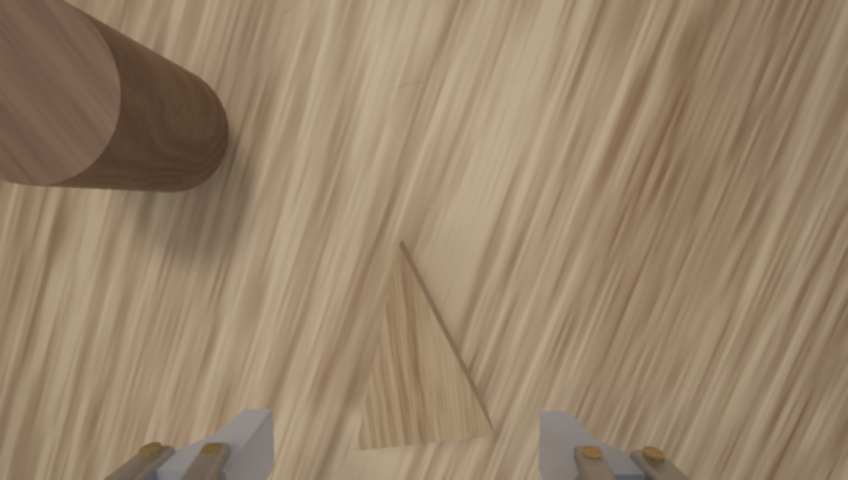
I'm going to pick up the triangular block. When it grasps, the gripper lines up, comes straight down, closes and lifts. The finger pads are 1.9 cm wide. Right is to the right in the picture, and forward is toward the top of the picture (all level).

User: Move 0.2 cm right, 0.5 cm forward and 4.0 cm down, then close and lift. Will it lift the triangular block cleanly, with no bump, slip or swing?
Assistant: Yes.
